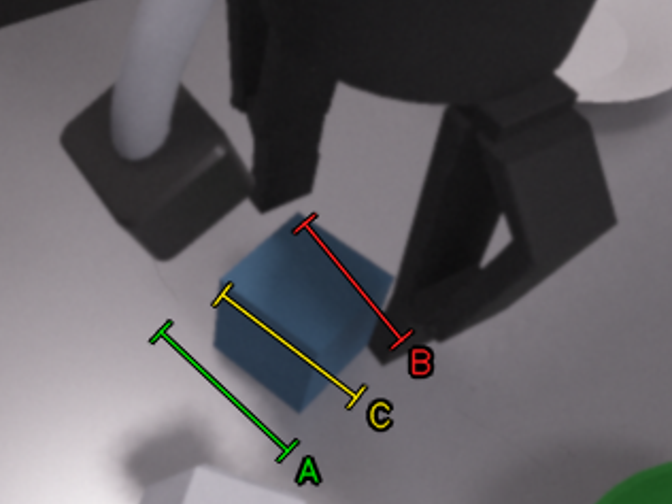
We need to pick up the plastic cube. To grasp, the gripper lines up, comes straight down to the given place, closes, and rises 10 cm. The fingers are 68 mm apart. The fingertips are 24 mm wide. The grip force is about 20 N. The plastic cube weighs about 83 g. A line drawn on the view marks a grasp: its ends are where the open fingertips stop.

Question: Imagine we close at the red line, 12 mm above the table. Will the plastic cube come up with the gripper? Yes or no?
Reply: No
